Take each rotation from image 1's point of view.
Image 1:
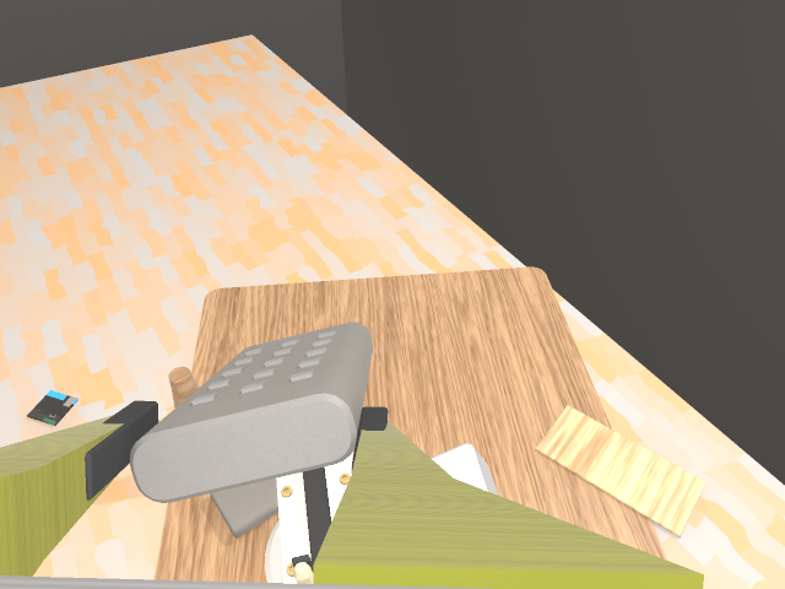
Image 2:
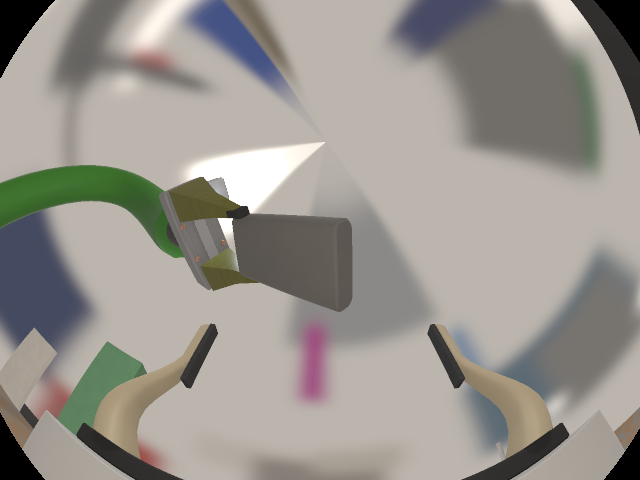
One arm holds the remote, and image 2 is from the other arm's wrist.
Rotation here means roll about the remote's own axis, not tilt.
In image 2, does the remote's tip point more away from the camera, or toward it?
toward

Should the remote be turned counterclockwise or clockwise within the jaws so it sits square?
clockwise
